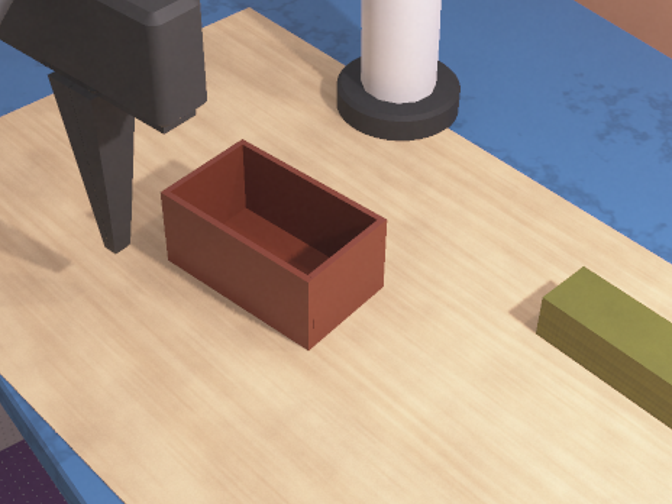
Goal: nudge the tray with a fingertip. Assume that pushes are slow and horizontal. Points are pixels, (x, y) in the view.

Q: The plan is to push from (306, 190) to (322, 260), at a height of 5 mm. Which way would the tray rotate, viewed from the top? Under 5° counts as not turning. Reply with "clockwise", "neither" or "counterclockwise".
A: clockwise
